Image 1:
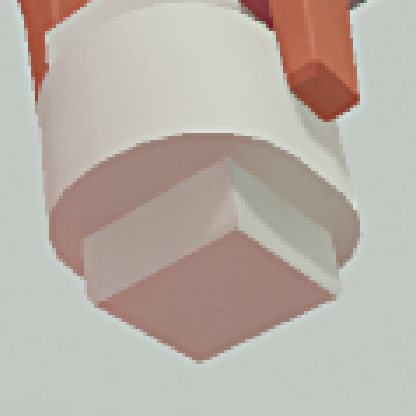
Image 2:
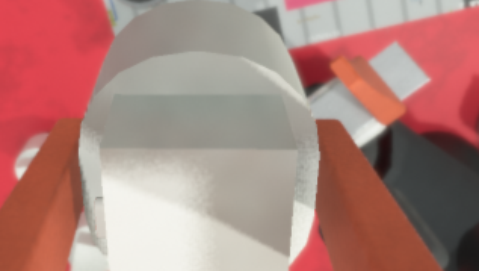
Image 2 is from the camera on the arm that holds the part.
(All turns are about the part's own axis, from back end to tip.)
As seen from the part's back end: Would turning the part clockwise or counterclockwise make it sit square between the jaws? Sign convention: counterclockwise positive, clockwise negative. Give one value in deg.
0
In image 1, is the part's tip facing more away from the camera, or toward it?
Toward
